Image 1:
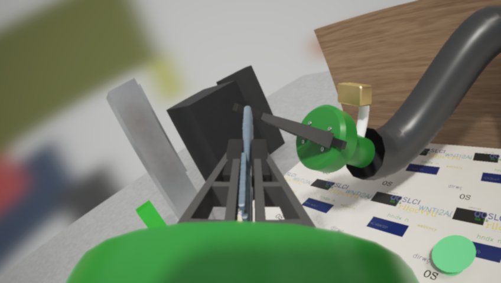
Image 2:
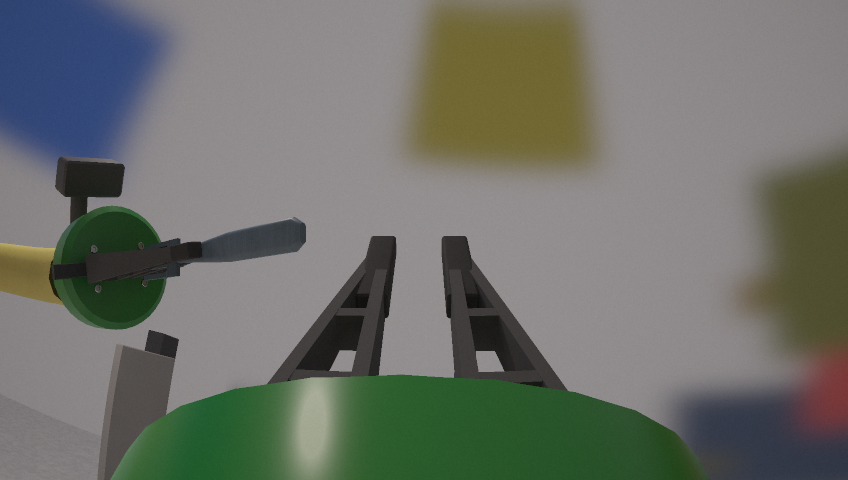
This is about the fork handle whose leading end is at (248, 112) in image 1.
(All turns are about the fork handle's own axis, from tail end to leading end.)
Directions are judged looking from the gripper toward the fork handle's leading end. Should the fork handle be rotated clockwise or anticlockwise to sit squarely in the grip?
clockwise

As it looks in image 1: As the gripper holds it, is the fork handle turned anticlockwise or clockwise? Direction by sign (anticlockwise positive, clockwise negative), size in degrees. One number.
9

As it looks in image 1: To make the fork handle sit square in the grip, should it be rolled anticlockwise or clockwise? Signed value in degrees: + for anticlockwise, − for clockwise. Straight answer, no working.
-9

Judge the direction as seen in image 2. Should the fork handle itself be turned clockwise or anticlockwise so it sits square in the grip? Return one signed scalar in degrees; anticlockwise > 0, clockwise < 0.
9
